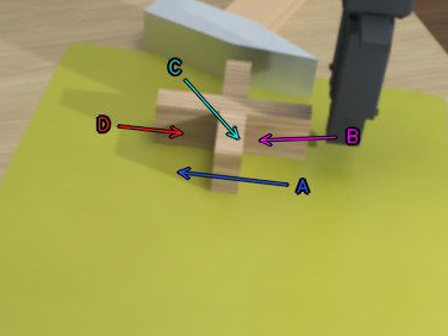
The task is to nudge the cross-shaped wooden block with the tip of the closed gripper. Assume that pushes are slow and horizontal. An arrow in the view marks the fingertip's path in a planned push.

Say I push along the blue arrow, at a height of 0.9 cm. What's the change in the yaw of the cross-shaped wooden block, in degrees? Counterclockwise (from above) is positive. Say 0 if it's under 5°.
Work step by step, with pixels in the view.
The push goes from (287, 184) to (179, 172).
In the view, it goes mostly left.
The center of mass is at (231, 124). Projected to the push's height, it's at (231, 132).
The push's line passes below the center of mass.
Pushing left, below the center of mass, turns it clockwise.
Answer: -44
